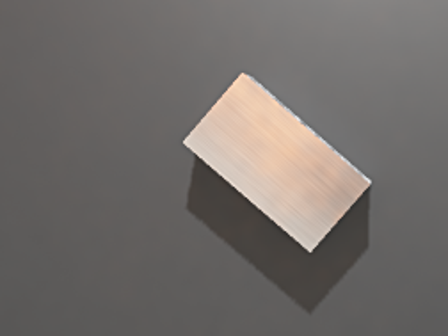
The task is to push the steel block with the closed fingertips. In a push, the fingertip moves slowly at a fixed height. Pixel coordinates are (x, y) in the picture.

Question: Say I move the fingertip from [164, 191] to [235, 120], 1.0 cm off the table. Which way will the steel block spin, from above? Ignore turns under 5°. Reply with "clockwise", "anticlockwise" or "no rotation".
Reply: clockwise
